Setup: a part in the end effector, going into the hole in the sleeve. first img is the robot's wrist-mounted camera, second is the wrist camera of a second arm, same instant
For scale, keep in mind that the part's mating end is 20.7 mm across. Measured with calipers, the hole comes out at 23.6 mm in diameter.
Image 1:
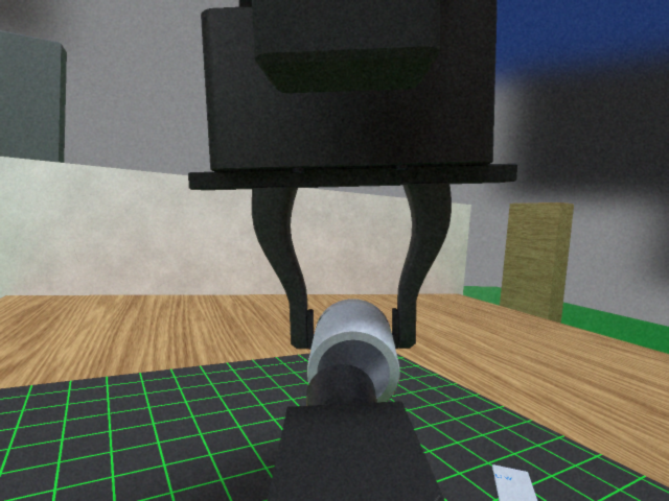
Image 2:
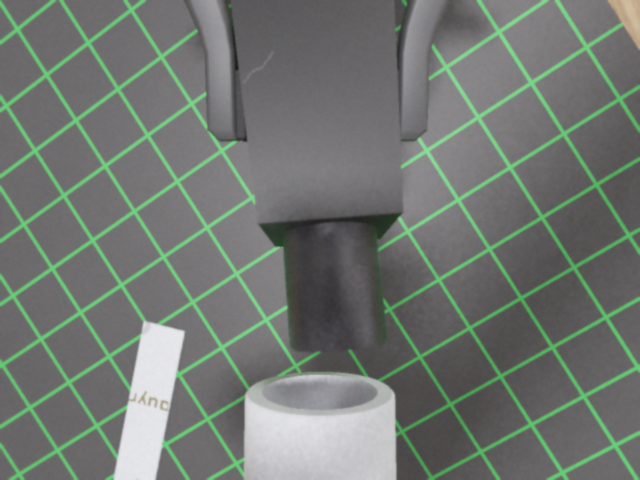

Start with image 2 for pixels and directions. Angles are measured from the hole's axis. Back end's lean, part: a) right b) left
b

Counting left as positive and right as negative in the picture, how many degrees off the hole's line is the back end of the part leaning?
5°

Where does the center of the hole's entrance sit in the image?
(320, 389)

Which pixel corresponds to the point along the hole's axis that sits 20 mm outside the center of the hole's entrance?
(320, 291)

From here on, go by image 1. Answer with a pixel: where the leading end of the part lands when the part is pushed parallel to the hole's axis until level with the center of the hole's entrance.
(341, 377)

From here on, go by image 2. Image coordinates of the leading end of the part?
(338, 345)

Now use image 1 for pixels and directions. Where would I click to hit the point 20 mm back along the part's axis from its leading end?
(344, 440)

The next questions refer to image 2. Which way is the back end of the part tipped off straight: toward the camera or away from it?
The back end is tipped away from the camera.

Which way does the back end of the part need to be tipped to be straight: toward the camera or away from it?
The back end needs to be tipped toward the camera.

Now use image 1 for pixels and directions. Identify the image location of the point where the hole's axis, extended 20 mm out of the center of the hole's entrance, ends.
(353, 410)

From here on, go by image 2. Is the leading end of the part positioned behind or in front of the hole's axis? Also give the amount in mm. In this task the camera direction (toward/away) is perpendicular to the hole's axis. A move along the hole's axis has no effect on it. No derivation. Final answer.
1 mm behind

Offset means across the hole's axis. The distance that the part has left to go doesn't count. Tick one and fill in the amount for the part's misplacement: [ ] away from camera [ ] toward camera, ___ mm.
Away from camera, 1 mm

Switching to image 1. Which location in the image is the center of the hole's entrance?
(353, 373)

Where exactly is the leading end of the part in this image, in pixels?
(340, 392)

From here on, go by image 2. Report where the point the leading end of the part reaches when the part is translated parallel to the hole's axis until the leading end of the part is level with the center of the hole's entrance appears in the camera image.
(338, 388)

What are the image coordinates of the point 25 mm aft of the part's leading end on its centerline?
(328, 229)

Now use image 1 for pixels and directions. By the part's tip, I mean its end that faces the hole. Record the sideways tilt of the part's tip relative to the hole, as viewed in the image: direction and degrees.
Left, 5°

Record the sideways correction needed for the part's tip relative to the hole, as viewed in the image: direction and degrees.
Right, 5°
